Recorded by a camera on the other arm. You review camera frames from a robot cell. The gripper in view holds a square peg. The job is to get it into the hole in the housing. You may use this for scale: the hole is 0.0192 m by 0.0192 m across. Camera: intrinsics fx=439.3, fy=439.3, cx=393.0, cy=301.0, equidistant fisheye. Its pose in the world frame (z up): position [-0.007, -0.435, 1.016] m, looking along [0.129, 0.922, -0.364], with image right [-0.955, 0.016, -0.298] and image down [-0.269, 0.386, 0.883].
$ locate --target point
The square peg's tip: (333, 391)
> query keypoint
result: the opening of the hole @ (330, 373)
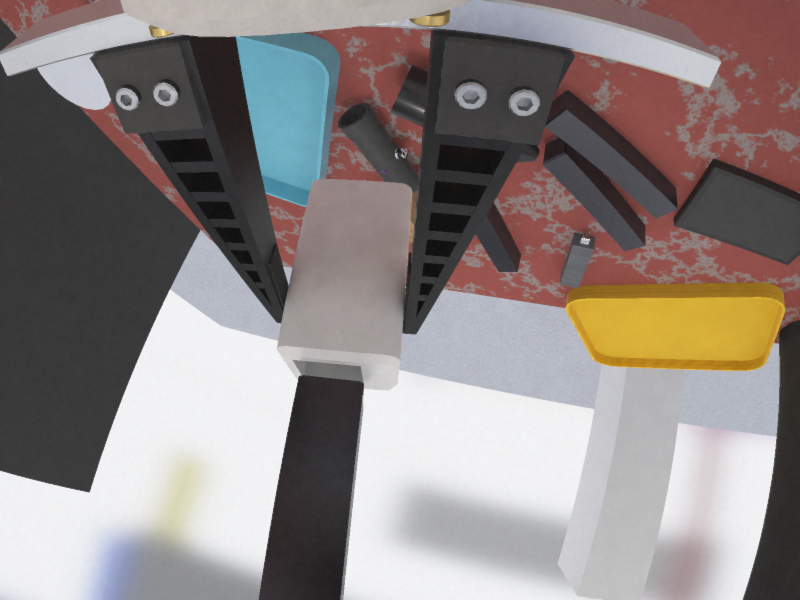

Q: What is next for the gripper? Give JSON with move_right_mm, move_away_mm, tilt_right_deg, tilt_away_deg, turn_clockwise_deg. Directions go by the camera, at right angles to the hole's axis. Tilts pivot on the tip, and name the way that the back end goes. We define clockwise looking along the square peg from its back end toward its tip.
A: {"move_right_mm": -1.6, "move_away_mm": 0.8, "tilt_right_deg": 2, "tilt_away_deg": 14, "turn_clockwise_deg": -2}

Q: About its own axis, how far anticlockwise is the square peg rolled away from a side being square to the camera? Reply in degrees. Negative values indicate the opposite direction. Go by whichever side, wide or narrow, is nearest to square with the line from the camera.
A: 7

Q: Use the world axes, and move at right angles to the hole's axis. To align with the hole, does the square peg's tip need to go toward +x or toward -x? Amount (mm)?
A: +x, 2 mm

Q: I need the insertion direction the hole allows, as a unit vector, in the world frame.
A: [0.22, 0.06, -0.97]

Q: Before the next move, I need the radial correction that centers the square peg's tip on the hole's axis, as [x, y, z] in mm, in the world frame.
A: [1.7, 0.5, 0.4]

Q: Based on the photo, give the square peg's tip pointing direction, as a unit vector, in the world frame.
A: [0.23, 0.30, -0.93]
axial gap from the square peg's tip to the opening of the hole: 6 mm
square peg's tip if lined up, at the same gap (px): (327, 391)
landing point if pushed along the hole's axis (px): (335, 373)
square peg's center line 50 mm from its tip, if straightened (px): (314, 564)
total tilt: 14 deg
